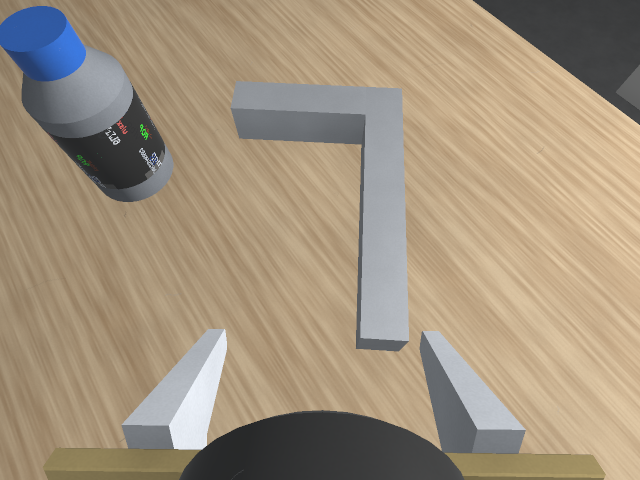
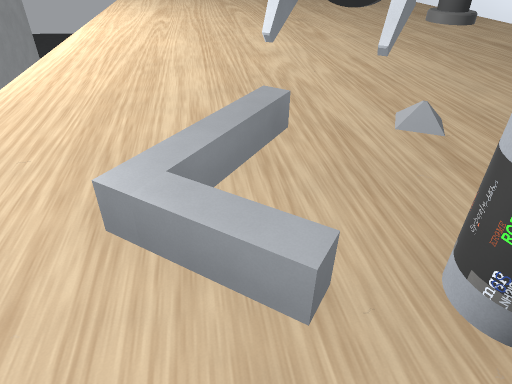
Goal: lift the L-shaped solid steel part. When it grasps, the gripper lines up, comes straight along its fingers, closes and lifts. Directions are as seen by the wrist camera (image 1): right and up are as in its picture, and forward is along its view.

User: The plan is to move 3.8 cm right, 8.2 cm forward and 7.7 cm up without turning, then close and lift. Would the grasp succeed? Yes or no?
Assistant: Yes

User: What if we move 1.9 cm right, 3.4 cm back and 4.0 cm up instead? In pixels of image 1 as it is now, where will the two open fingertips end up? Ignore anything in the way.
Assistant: [263, 230] and [514, 232]

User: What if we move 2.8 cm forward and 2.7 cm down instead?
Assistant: [240, 382] and [405, 384]

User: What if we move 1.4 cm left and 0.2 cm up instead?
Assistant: [188, 333] and [382, 335]

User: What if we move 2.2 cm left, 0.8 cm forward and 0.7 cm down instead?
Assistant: [175, 349] and [359, 351]

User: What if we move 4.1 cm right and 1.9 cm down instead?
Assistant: [332, 387] and [527, 390]

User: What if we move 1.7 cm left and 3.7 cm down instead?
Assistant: [183, 435] and [377, 438]
